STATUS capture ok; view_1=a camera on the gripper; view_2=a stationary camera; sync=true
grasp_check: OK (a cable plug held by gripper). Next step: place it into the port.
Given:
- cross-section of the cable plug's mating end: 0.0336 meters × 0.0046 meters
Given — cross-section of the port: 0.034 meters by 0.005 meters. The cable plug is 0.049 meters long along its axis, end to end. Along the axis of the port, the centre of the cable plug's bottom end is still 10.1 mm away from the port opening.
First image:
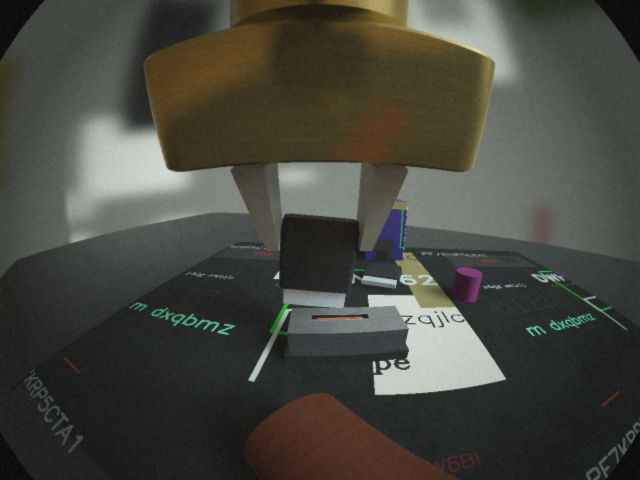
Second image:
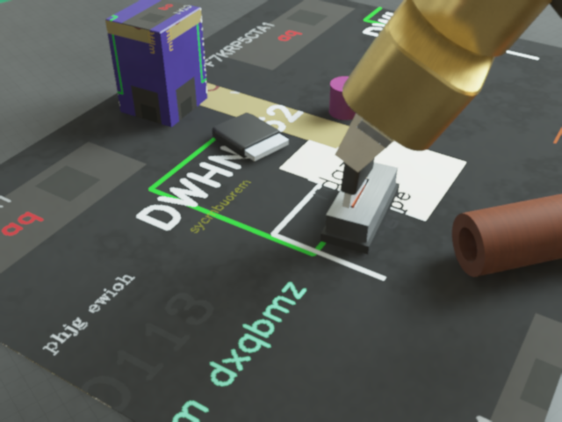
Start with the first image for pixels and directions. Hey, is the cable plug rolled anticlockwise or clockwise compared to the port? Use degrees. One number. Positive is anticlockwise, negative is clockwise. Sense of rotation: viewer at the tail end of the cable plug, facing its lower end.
-1

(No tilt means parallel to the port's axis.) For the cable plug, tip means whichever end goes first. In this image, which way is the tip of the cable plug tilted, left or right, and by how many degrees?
Left, 5 degrees

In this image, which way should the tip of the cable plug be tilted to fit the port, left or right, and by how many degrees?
Right, 5 degrees

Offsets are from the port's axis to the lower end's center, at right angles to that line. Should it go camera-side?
No.

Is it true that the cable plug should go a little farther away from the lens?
Yes

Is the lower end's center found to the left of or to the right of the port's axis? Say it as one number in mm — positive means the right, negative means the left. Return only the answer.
-15.6

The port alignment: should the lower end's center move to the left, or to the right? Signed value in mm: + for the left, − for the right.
-15.6

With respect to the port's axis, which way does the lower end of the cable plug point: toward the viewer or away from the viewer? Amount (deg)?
3° away

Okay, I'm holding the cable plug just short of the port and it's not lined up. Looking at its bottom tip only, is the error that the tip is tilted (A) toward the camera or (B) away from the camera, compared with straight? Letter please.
B

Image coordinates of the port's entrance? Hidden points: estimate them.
(340, 317)

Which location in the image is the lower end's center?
(313, 304)

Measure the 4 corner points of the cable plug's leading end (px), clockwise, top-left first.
(284, 299), (342, 304), (343, 308), (283, 303)

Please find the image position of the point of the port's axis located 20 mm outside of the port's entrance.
(341, 286)

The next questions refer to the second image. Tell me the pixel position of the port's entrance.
(358, 192)

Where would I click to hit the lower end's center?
(354, 194)

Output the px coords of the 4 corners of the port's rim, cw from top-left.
(362, 177), (369, 179), (353, 208), (346, 206)

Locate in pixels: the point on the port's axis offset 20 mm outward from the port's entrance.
(360, 166)

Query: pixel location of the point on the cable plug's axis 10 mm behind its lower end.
(356, 180)

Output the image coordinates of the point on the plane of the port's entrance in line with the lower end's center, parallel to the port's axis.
(353, 207)

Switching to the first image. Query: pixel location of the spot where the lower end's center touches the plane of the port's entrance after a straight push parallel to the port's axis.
(313, 319)

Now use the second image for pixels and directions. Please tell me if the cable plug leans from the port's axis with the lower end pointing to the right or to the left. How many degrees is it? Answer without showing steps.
4° left

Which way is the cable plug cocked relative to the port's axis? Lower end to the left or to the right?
Left
